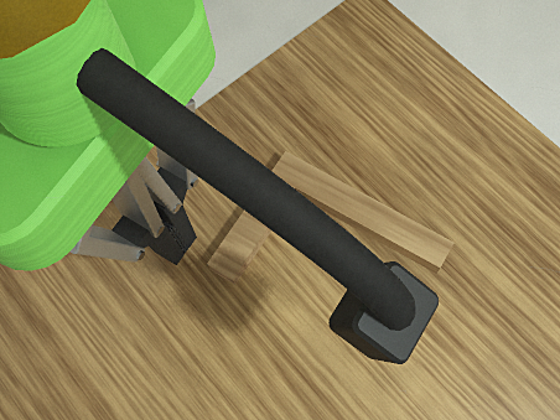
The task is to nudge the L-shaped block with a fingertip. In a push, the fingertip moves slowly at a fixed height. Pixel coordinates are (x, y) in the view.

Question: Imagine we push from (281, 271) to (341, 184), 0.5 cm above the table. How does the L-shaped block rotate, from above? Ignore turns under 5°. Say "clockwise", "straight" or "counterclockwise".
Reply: straight
